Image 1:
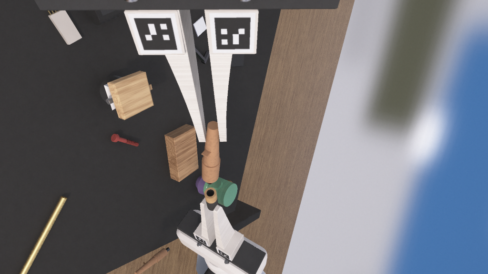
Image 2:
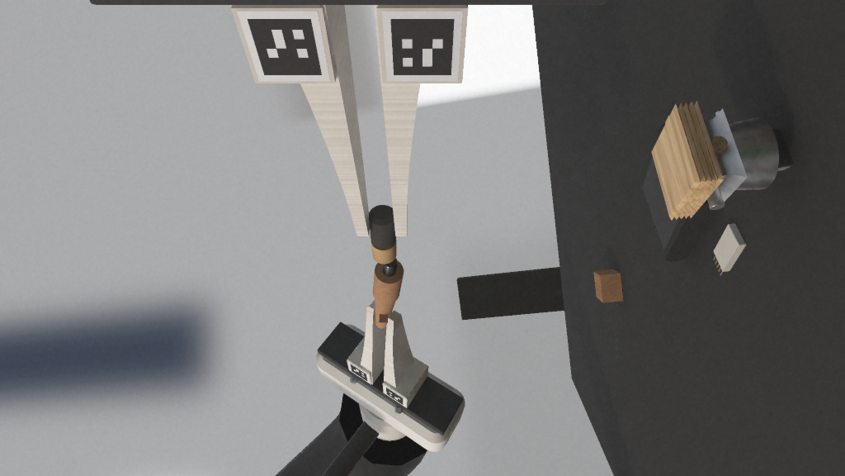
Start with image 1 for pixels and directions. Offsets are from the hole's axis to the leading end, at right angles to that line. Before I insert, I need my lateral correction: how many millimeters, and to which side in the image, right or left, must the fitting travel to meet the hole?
1.3 mm, left
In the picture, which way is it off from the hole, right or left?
right
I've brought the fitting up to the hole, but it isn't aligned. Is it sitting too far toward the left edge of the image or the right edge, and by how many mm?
The right edge, 1.3 mm
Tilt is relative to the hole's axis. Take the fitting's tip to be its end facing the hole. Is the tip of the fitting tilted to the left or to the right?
The tip is tilted to the left.
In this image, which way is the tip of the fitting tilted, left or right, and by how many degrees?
Left, 7 degrees
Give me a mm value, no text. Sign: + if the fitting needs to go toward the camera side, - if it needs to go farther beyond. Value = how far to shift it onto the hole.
4.1
